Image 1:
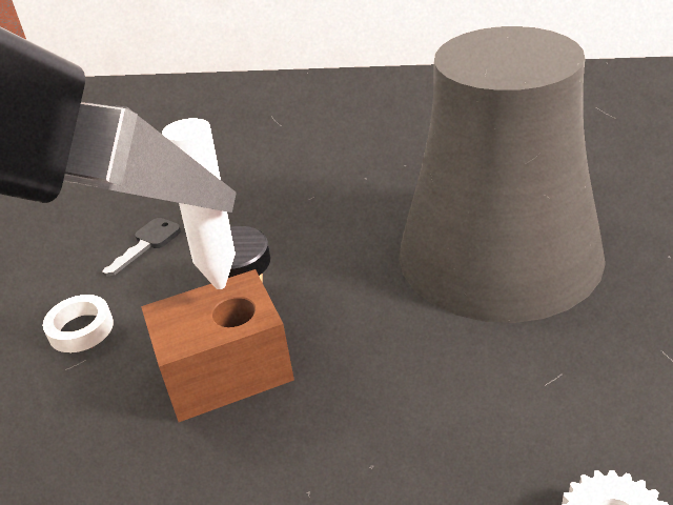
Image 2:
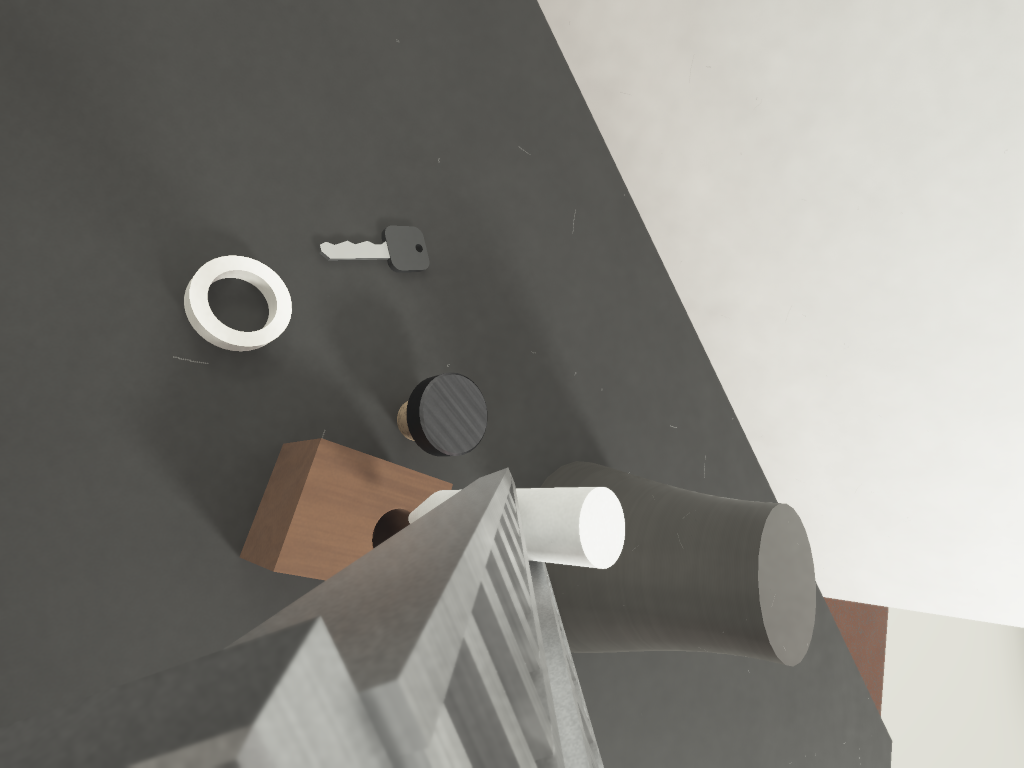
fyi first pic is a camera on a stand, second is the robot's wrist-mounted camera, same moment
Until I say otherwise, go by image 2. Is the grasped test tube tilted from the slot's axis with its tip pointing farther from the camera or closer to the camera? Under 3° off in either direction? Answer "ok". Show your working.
If it were straight, the grasped test tube would be seen about 32° from end-on
It's seen about 34° from end-on
Its rear end leans 34 - 32 = 2° farther from the camera, so its tip points closer to the camera
=> ok
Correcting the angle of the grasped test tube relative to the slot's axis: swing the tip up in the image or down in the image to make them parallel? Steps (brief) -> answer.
Tip at (414, 518)
50 mm back along its center line: (524, 523)
If it were straight, that would be at (518, 529)
The difference has a component of 7.4 px up in the image
At about 4.05 px/mm, that's 7.4 / 4.05 = 1.8 mm
Its rear end leans asin(1.8 / 50) = 2° that way, so its tip points down in the image
=> Up
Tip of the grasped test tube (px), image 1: (220, 286)
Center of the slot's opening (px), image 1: (233, 311)
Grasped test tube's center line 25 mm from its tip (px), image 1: (209, 238)
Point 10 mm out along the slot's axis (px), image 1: (229, 294)
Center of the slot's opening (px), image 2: (397, 536)
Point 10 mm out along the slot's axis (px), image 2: (413, 539)
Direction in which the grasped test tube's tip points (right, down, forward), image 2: [-0.71, 0.16, 0.69]
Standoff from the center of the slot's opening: 10.6 mm
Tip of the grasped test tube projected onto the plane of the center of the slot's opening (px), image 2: (397, 516)
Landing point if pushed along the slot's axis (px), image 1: (224, 304)
